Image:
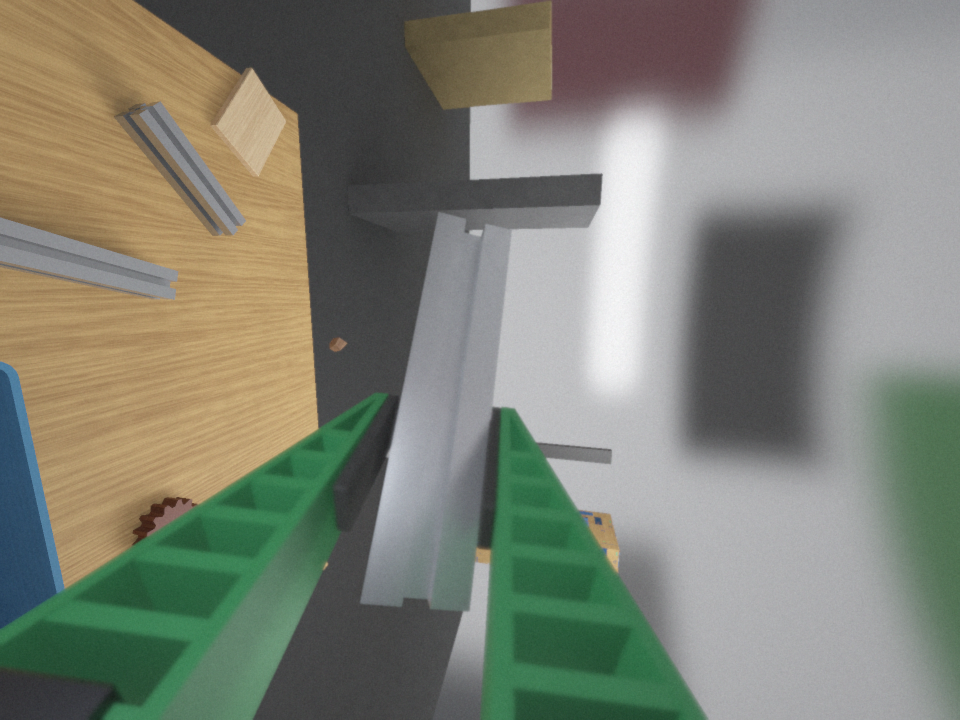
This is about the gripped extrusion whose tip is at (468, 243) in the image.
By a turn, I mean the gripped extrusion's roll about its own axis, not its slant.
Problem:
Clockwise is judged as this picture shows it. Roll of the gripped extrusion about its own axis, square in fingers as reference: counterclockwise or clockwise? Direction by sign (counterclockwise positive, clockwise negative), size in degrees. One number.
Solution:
-12
